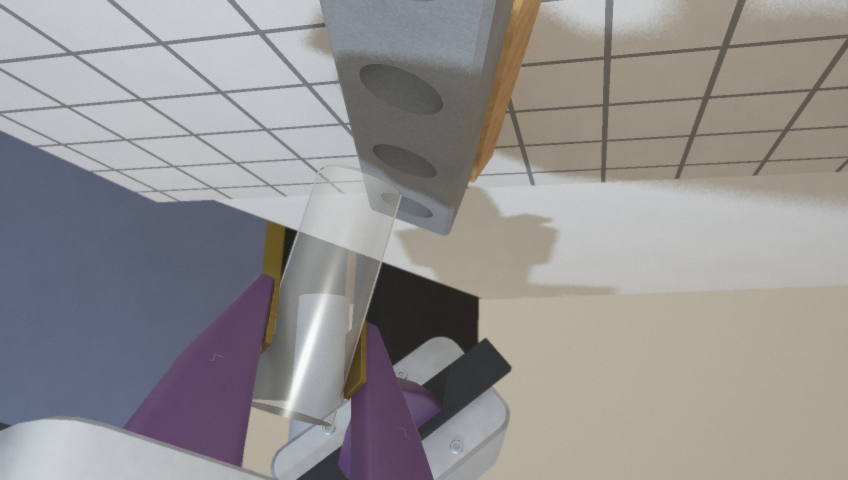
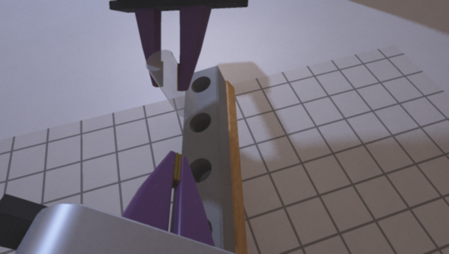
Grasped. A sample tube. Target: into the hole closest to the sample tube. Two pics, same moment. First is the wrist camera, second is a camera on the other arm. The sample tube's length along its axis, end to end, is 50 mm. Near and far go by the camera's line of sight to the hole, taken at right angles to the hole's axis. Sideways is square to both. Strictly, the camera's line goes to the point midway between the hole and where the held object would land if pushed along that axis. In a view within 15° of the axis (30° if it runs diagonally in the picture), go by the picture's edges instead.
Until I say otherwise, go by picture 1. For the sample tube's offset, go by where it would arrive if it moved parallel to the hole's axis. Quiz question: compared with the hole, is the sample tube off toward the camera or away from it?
Away from it
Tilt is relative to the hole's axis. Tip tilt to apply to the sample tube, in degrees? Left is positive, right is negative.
-5°
